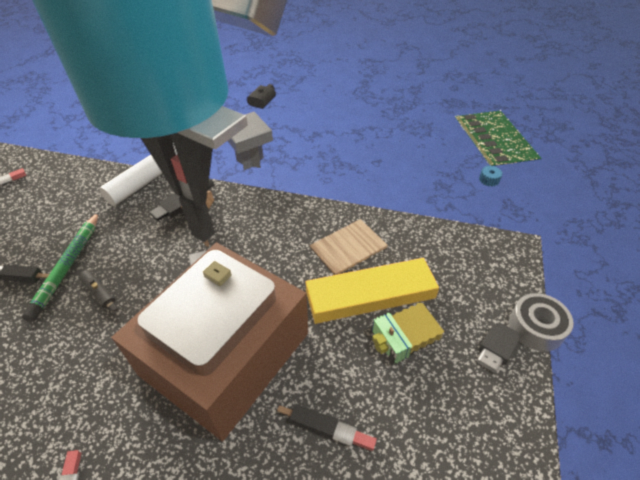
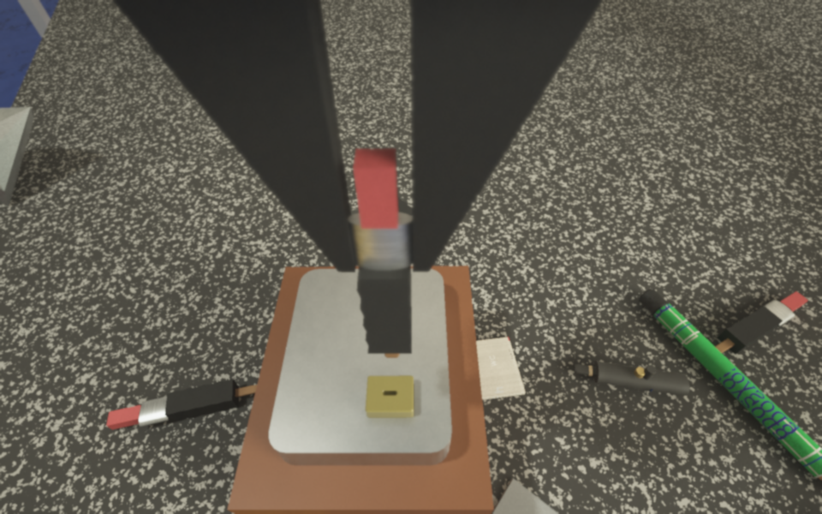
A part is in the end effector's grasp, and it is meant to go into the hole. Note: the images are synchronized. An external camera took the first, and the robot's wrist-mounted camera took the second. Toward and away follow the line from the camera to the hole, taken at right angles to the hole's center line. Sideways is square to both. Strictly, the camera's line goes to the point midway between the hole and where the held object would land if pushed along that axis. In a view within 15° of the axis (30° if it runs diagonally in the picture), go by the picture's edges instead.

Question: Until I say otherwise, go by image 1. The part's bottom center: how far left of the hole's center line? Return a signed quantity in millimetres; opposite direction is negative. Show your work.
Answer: Bottom at (206, 245), hole at (216, 270)
Gap along the axis ≈ 24.8 mm
Pushed straight in, it lands at (214, 269)
Its miss has a component of 1.9 px left
Scale that way ≈ 1.52 px/mm
Offset = 1.9 / 1.52 = 1.2 mm
Answer: 1.2

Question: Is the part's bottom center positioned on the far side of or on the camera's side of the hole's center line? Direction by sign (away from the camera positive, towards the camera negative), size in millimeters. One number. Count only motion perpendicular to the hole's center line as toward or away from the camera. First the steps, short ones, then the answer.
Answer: Image 1: bottom at (206, 245), hole at (216, 270)
Image 2: bottom at (392, 356), hole at (389, 392)
Let g be the gap along the axis, d the offset away from image 1's camera, and s the offset to the right in image 1
s ≈ -1.3 mm
In image 1 it looks 17.1 mm out along the axis: 0.65 g + 0.76 d = 17.1
In image 2 it looks 9.7 mm out along the axis: 0.39 g - 0.63 d - 0.67 s = 9.7
Solving: g = 24.8 mm, d = 1.3 mm
Answer: 1.3

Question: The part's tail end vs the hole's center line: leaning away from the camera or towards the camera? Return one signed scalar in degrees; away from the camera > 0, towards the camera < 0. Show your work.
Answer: Bottom at (206, 245)
50 mm back along its center line: (188, 186)
If it were straight, that would be at (189, 186)
The difference has a component of 0.0 px towards the camera
At about 1.15 px/mm, that's 0.0 / 1.15 = 0.0 mm
Its tail end leans asin(0.0 / 50) = 0° that way
Answer: 0
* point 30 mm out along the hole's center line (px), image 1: (207, 241)
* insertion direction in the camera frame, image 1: [0.01, 0.67, 0.74]
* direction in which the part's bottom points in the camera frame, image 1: [0.02, 0.67, 0.75]
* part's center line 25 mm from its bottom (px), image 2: (387, 307)
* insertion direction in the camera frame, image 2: [0.01, 0.64, 0.77]
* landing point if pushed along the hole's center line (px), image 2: (395, 392)

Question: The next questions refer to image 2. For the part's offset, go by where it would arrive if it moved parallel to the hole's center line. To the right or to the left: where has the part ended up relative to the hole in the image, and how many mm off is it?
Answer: To the right, 1.9 mm

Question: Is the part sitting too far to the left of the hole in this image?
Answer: No
